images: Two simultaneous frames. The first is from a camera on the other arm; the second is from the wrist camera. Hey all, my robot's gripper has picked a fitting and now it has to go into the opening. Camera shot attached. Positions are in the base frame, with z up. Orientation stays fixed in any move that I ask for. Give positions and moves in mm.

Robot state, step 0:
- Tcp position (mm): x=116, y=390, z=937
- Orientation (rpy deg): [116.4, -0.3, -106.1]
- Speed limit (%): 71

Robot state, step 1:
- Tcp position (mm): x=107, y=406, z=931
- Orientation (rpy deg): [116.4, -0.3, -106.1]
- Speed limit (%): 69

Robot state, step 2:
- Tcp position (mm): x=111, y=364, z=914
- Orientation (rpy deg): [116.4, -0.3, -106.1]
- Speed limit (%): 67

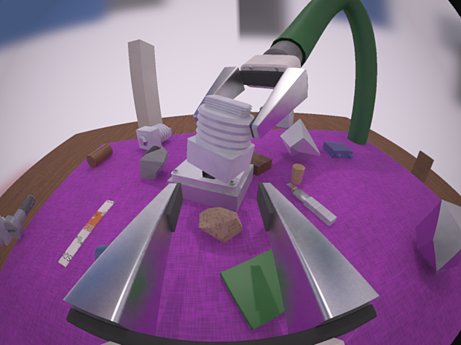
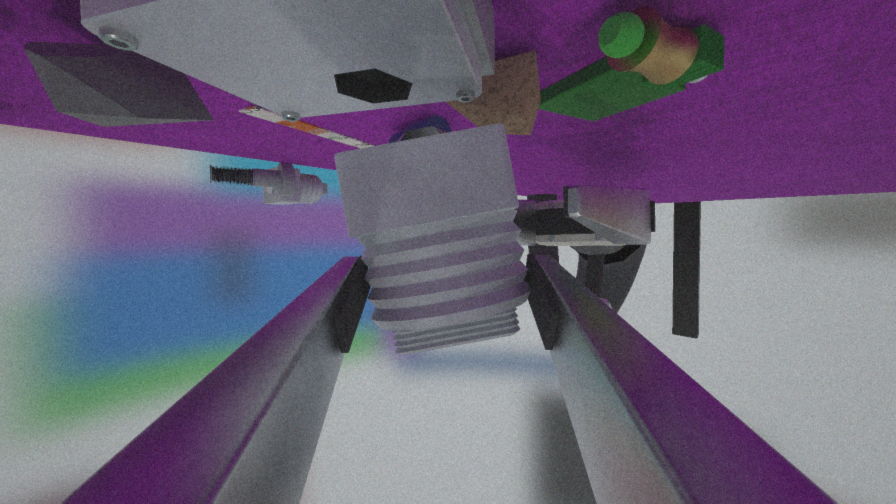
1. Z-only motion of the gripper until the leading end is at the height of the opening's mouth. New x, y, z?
x=111, y=364, z=900
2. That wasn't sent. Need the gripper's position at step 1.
x=107, y=406, z=931
